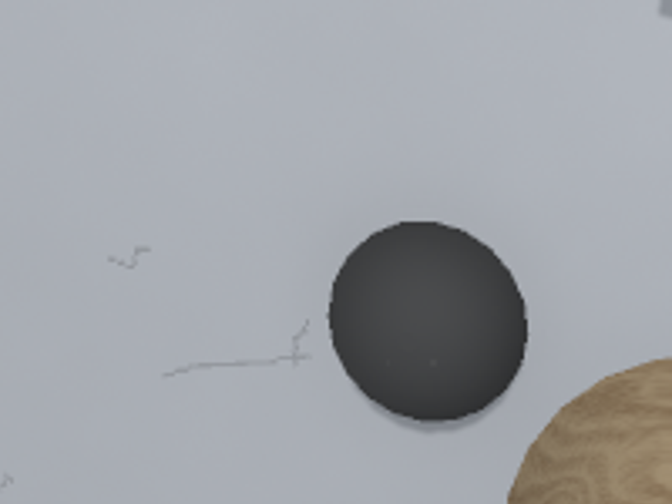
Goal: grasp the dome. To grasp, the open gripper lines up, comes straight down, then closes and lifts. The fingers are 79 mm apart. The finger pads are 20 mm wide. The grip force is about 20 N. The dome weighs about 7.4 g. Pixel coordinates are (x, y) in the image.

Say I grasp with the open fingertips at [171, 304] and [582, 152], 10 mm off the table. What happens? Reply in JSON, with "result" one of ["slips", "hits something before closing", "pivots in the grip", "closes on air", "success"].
{"result": "slips"}
